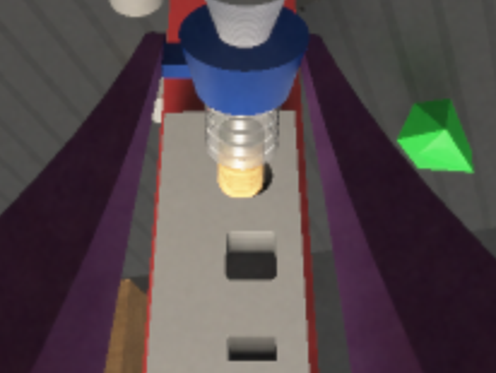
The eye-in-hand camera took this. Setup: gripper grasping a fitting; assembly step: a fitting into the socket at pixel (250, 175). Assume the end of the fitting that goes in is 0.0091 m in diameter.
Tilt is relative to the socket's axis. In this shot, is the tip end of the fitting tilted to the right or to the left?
It's tilted to the left.
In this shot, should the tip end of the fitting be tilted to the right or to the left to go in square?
It should be tilted to the right.
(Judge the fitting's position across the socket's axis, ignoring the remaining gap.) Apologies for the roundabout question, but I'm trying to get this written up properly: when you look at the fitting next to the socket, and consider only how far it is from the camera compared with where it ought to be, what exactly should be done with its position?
Move it farther from the camera
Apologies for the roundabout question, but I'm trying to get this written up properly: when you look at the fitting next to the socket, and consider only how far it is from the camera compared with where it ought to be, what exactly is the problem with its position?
It's too close to the camera
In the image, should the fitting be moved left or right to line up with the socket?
Right
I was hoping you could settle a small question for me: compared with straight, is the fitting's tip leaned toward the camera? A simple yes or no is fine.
Yes
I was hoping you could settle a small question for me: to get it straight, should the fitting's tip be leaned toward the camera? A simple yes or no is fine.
No
